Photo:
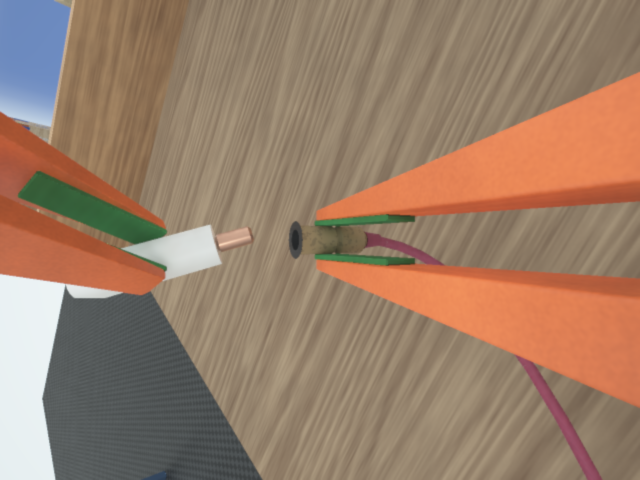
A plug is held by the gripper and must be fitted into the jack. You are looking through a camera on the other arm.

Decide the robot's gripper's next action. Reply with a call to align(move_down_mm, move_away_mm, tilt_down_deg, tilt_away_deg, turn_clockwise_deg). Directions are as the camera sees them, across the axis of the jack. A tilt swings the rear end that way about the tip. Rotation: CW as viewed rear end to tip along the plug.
align(1.7, -6.7, -16, -13, 0)
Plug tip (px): (252, 234)
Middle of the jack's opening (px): (295, 240)
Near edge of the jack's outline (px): (299, 240)
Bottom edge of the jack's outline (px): (295, 250)
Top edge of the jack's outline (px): (295, 229)
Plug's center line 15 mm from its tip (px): (202, 248)
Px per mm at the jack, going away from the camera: 1.2
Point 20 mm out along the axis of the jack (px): (228, 240)
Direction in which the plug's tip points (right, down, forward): [0.94, -0.28, 0.20]
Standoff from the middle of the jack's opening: 11.5 mm
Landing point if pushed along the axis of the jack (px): (287, 234)
